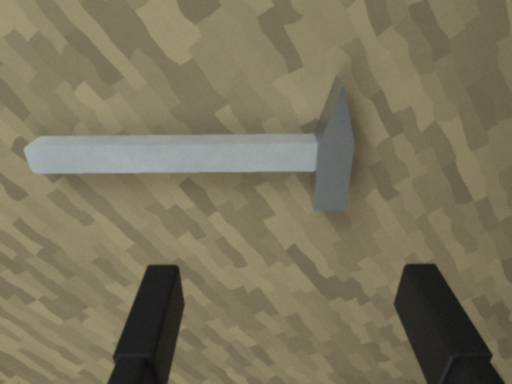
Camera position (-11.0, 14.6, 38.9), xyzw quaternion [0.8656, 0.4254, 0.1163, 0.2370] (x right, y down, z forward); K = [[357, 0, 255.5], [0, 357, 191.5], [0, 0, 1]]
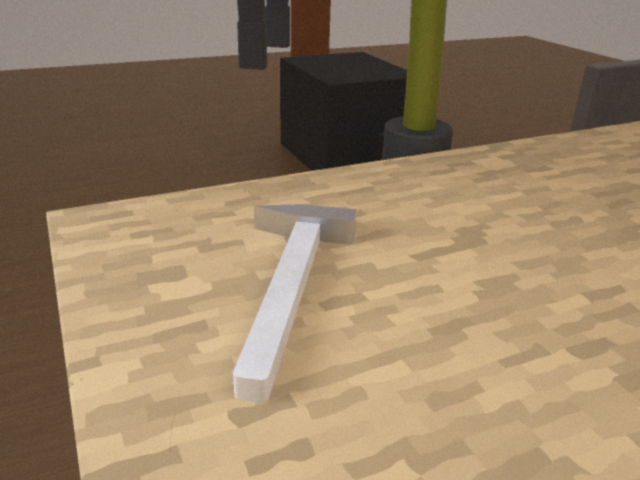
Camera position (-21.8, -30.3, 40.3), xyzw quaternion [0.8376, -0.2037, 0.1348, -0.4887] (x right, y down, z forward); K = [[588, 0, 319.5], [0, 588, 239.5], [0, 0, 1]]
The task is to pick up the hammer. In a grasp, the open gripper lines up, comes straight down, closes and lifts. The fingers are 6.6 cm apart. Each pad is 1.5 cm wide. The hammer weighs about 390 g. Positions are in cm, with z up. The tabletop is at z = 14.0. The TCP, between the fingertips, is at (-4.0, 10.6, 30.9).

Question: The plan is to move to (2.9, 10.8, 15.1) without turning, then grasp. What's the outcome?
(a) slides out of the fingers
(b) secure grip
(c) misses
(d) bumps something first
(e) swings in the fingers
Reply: b

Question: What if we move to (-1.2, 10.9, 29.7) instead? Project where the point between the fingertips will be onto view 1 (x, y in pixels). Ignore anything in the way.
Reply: (340, 299)

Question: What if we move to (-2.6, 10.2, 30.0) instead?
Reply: (301, 294)

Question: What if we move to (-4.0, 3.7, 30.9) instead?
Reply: (137, 370)

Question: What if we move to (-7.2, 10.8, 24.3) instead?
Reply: (240, 126)
